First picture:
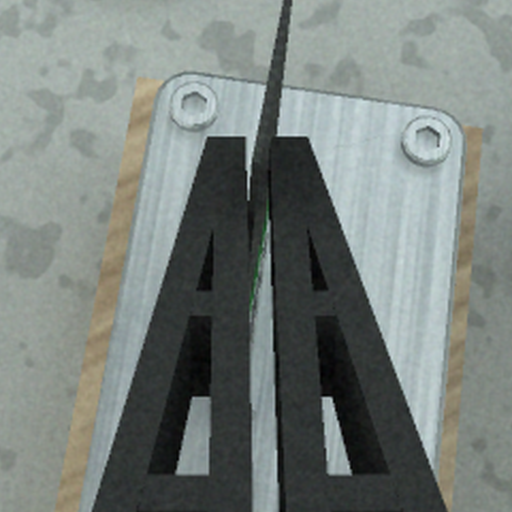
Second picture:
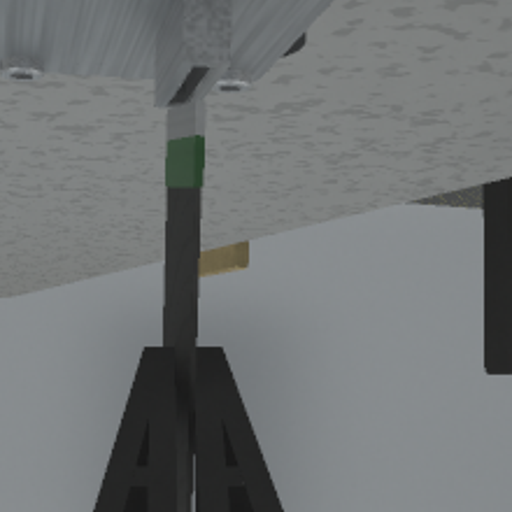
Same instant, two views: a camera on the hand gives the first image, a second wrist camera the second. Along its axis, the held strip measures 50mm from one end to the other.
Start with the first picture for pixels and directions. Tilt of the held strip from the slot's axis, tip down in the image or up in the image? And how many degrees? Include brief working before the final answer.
Tip at [250, 290]
50 mm back along its center line: [273, 71]
If it were straight, that would be at [270, 157]
The difference has a component of 88.9 px up in the image
At about 11.06 px/mm, that's 88.9 / 11.06 = 8.0 mm
Its back end leans asin(8.0 / 50) = 9° that way, so its tip points down in the image
Final answer: down, 9°
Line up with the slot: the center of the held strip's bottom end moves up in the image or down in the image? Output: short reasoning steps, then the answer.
Tip at [250, 290], slot at [247, 310]
Gap along the axis ≈ 1.8 mm
Pushed straight in, it lands at [250, 293]
Its miss has a component of 16.8 px up in the image
Scale that way ≈ 8.48 px/mm
Offset = 16.8 / 8.48 = 2.0 mm
Final answer: down
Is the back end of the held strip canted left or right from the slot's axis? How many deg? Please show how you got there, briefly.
Tip at [250, 290]
50 mm back along its center line: [273, 71]
If it were straight, that would be at [270, 157]
The difference has a component of 4.0 px right
At about 11.71 px/mm, that's 4.0 / 11.71 = 0.3 mm
Its back end leans asin(0.3 / 50) = 0° that way
Final answer: 0°
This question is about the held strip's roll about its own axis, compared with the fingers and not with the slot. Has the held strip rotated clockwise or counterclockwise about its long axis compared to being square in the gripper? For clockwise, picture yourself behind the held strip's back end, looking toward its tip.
clockwise
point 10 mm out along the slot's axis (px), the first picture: [249, 291]
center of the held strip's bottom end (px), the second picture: [185, 105]
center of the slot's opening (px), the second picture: [189, 87]
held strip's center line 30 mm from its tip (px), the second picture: [178, 347]
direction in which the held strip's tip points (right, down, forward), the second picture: [0.03, -1.00, -0.07]
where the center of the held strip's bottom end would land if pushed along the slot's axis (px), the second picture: [185, 91]
